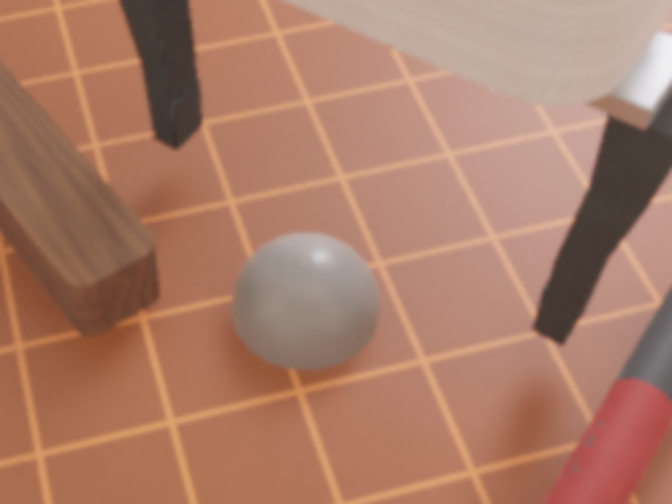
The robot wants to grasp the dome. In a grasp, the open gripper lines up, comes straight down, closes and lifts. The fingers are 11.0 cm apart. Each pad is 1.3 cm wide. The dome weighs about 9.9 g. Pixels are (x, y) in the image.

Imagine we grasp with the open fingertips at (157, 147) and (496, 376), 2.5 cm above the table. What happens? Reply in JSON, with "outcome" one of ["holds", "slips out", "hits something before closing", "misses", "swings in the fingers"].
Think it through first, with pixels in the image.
Way in: clear.
Between the pads: nothing. They close 0.5 cm short of it.
Answer: {"outcome": "misses"}
